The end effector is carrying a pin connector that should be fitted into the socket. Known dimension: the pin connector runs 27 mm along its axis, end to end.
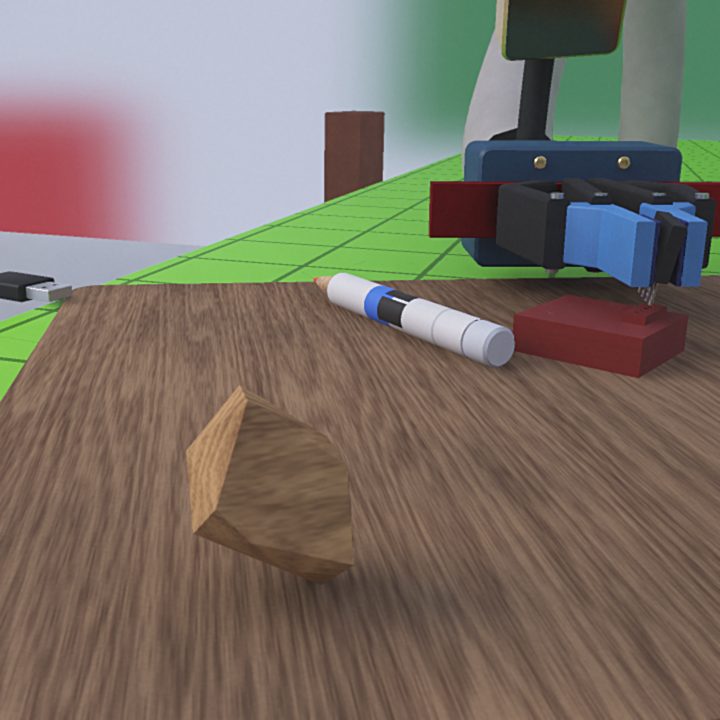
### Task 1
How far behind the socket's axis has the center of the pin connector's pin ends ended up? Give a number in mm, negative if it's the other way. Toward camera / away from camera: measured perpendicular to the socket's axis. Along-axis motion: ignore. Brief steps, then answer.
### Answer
Tip at (644, 298), socket at (644, 309)
Gap along the axis ≈ 3.7 mm
Pushed straight in, it lands at (643, 309)
Its miss has a component of 0.6 px toward the viewer
Scale that way ≈ 0.7 px/mm
Offset = 0.6 / 0.7 = 0.9 mm
So: -0.9
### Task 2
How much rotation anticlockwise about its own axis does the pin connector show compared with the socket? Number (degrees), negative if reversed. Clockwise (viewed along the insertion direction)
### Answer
41
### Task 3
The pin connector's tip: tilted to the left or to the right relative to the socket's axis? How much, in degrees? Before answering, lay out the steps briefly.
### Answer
Tip at (644, 298)
20 mm back along its center line: (664, 239)
If it were straight, that would be at (652, 235)
The difference has a component of 13.1 px to the right
At about 3.4 px/mm, that's 13.1 / 3.4 = 3.9 mm
Its rear end leans asin(3.9 / 20) = 11° that way, so its tip points to the left
So: Left, 11°
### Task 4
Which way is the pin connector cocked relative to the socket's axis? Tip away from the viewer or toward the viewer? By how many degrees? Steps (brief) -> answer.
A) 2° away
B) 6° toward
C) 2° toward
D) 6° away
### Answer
If it were straight, the pin connector would be seen about 78° from end-on
It's seen about 72° from end-on
Its rear end leans 78 - 72 = 6° toward the viewer, so its tip points away from the viewer
So: D
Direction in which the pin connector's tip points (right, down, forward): [-0.17, 0.89, 0.43]
